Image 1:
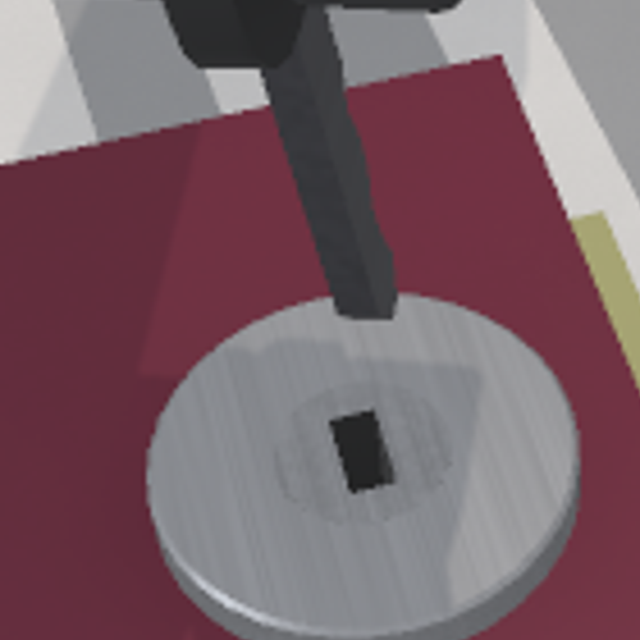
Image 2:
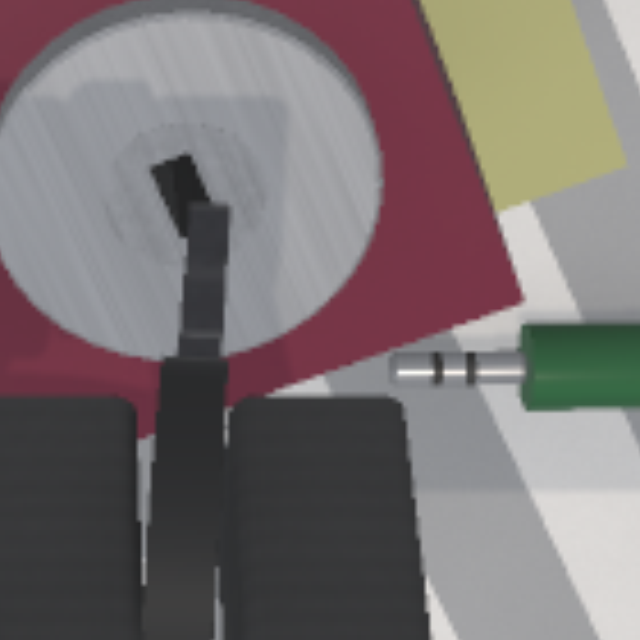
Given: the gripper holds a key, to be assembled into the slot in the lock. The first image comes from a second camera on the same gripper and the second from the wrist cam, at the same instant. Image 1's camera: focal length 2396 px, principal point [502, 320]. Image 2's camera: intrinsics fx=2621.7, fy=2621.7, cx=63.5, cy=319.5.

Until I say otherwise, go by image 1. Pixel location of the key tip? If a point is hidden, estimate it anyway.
[374, 308]
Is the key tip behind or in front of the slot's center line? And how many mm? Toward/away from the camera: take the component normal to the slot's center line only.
Behind, 3.6 mm
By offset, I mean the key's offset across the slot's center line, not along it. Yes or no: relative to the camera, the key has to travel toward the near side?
Yes
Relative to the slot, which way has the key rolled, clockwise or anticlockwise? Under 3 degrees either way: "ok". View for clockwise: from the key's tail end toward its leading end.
Clockwise
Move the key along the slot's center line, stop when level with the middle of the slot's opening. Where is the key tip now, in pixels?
[386, 406]
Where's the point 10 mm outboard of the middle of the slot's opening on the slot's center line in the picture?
[349, 356]
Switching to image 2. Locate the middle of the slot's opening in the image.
[185, 195]
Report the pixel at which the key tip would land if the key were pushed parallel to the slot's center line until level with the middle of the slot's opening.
[200, 147]
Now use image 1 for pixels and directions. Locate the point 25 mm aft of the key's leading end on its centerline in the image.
[291, 31]
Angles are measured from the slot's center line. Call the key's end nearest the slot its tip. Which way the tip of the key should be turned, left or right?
It should be turned to the left.
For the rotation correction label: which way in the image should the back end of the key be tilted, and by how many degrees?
Right, 6°
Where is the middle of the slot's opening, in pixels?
[362, 451]
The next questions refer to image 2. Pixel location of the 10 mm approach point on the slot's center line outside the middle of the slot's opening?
[193, 264]
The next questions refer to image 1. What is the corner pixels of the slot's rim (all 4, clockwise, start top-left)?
[328, 420], [374, 409], [397, 482], [350, 494]
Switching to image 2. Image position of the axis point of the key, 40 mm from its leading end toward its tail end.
[183, 578]
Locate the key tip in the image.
[210, 214]
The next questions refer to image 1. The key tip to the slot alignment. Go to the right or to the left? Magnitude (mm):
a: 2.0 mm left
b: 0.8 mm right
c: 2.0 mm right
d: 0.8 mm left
a
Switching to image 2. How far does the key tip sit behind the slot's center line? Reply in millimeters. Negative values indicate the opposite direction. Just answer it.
-3.8
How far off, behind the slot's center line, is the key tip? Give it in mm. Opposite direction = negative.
-3.8
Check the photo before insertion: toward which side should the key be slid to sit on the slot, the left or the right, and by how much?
The left, 1.6 mm
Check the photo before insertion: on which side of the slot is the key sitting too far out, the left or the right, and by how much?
The right, 1.6 mm
